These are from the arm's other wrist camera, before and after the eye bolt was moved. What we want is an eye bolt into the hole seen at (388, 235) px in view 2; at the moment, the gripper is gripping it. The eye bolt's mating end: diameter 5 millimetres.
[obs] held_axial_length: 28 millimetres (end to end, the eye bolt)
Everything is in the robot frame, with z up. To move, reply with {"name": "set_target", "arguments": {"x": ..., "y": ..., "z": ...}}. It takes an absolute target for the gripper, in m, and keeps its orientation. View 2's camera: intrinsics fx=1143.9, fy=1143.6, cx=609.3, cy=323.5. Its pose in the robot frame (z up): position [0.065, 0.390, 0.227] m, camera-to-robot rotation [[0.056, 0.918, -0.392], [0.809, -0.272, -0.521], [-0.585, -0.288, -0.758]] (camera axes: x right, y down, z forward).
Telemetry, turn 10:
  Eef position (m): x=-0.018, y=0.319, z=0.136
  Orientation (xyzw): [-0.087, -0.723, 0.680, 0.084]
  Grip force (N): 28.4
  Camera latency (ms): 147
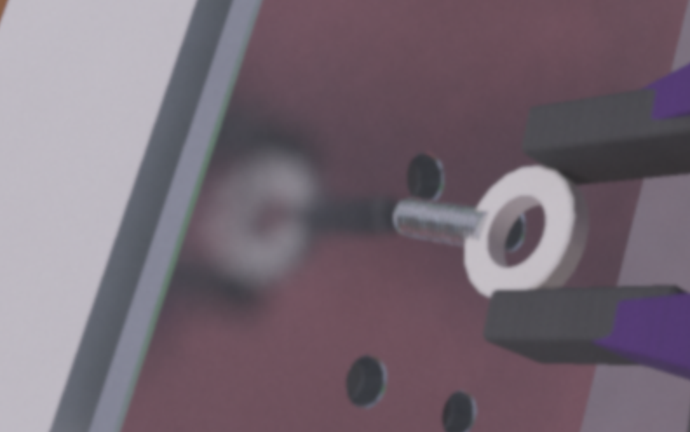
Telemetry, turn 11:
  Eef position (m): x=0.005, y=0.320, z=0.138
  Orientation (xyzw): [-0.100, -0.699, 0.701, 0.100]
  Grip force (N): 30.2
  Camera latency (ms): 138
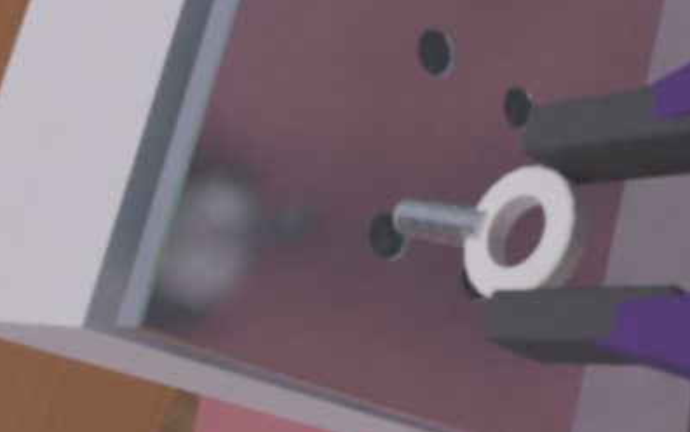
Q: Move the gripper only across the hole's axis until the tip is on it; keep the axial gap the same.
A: {"name": "set_target", "arguments": {"x": 0.005, "y": 0.320, "z": 0.132}}

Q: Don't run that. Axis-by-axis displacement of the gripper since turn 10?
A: x=0.023, y=0.001, z=0.002

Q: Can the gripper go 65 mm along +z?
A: {"name": "set_target", "arguments": {"x": 0.005, "y": 0.320, "z": 0.203}}
